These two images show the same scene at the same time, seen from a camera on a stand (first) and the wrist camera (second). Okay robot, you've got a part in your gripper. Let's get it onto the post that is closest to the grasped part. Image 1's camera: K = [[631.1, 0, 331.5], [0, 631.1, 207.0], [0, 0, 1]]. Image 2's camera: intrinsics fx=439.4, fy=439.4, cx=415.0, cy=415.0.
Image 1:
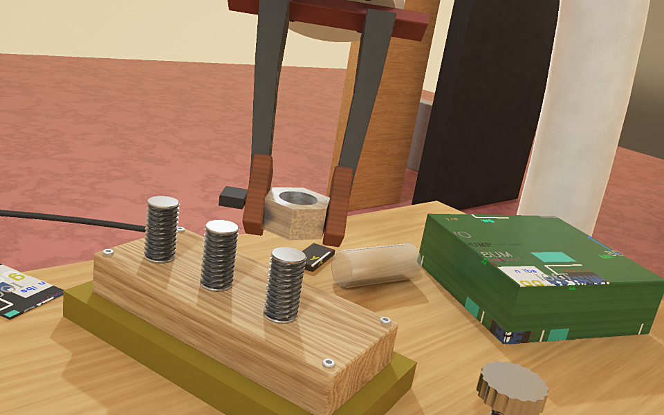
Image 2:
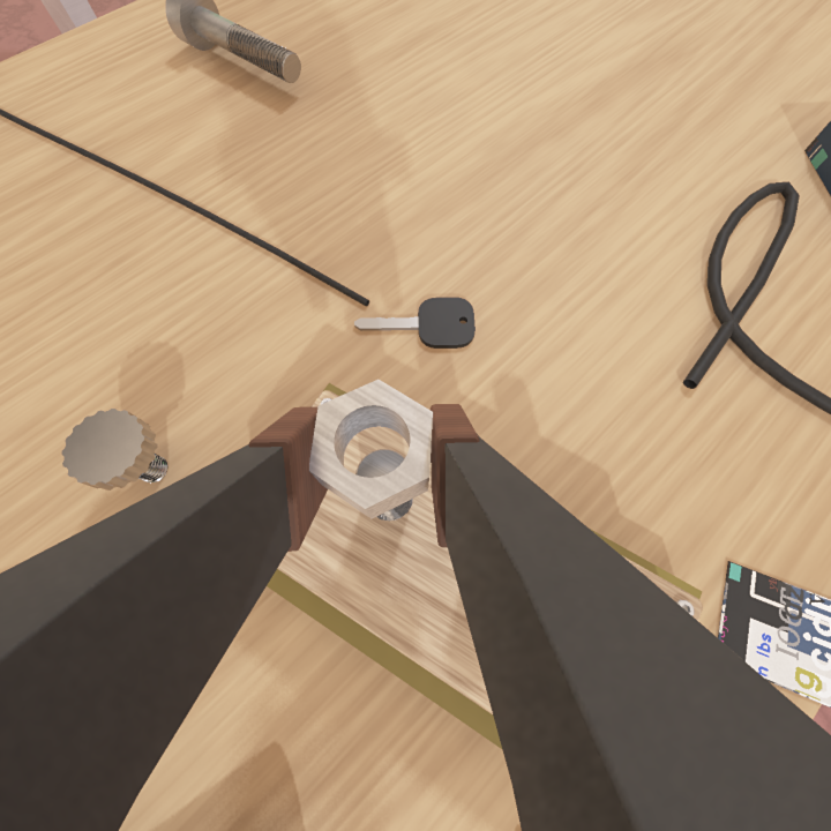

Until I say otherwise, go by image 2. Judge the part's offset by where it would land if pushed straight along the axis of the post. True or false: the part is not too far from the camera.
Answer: False
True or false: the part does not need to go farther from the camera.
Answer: True
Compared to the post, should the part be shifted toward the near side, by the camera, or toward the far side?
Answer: Toward the near side, 1.2 mm.
